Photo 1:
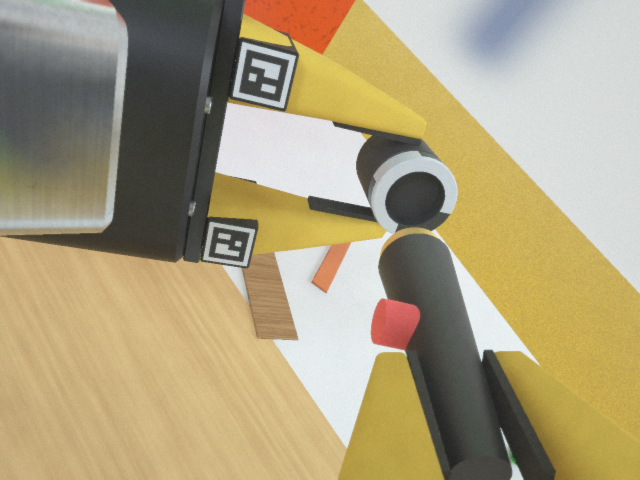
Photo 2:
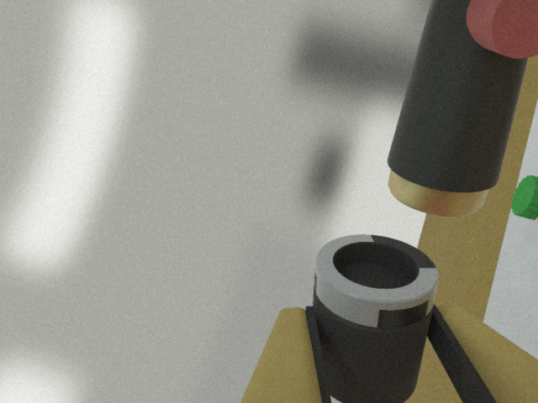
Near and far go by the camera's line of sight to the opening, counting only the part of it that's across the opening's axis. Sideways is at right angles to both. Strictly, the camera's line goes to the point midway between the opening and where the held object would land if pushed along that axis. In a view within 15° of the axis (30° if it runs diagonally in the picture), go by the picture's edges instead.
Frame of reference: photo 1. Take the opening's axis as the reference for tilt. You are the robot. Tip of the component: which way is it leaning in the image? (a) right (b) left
a
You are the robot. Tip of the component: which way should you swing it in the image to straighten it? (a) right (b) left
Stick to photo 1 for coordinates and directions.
b
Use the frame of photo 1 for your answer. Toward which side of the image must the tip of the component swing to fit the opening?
Left
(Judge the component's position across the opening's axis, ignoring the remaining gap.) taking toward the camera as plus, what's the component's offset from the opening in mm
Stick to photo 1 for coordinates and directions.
-4.6 mm
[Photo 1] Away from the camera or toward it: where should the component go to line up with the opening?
Toward it
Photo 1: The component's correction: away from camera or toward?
Toward the camera.
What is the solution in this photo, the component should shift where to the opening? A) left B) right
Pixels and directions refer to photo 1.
B
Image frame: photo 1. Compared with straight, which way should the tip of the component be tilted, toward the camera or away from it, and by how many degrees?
Toward the camera, 3°
